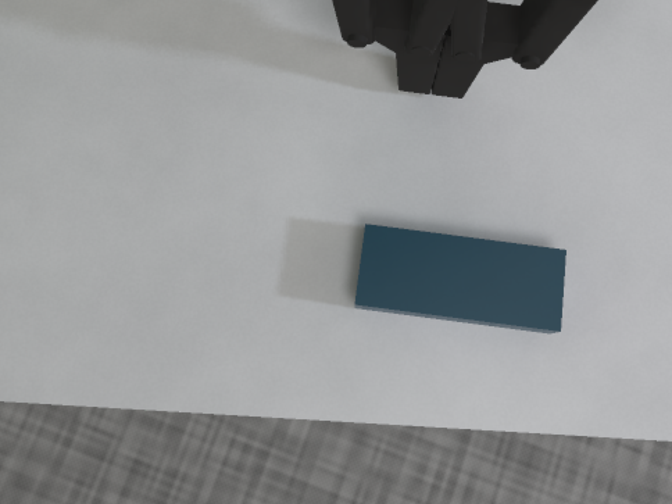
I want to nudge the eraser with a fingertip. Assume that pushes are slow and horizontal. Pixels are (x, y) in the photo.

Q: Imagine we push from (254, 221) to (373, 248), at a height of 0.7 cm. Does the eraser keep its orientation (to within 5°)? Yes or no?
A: Yes
